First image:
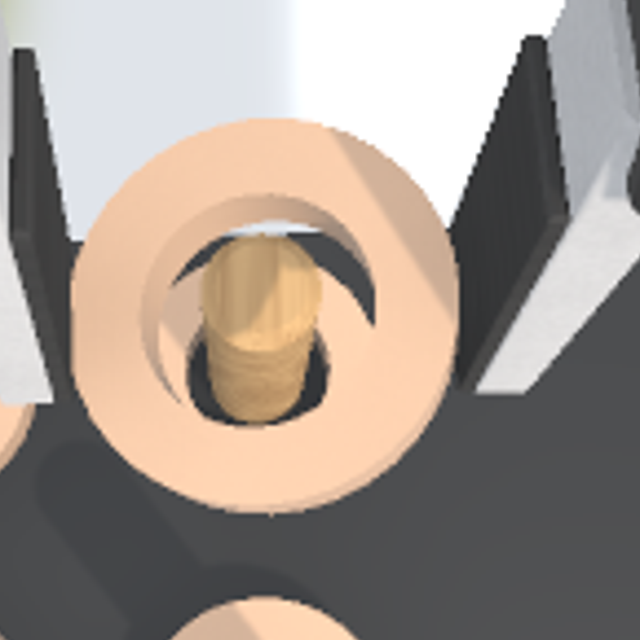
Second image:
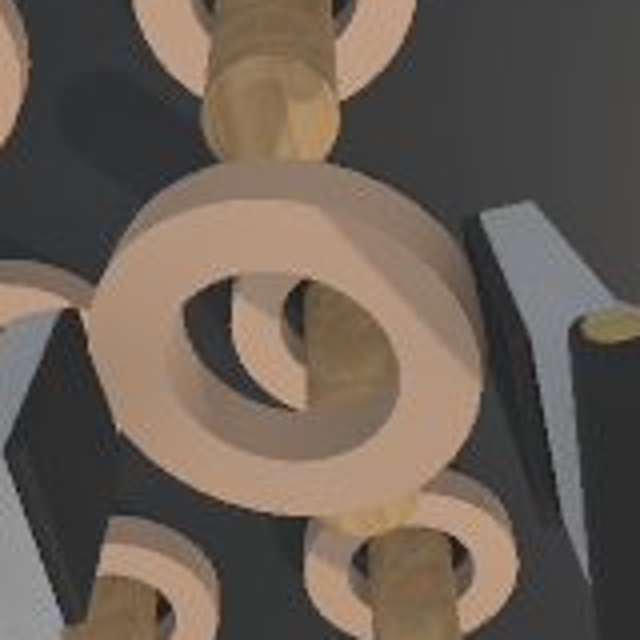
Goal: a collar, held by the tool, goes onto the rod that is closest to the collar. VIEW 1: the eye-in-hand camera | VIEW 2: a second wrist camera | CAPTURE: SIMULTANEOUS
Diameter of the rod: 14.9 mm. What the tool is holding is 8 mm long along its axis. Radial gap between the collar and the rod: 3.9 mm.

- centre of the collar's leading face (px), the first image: (267, 330)
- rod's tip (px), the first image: (261, 287)
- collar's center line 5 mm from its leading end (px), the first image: (259, 317)
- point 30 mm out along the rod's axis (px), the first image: (265, 190)
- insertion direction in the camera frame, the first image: [0.06, 0.08, 0.99]
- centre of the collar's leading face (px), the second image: (294, 324)
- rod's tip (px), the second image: (270, 127)
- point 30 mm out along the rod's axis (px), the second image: (266, 278)
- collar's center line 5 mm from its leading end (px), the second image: (285, 354)
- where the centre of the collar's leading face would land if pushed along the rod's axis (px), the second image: (293, 216)
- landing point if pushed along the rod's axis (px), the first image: (263, 378)

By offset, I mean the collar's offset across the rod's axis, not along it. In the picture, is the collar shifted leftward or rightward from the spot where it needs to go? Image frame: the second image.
It's shifted rightward.

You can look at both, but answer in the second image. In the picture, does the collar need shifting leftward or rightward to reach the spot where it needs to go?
It needs shifting leftward.

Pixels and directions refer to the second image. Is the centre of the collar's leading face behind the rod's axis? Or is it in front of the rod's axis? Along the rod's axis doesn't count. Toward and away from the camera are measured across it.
behind

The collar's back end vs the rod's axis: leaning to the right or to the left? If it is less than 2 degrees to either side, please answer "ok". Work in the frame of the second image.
left

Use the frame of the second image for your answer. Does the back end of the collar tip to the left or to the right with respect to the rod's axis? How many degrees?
left, 9.6 degrees
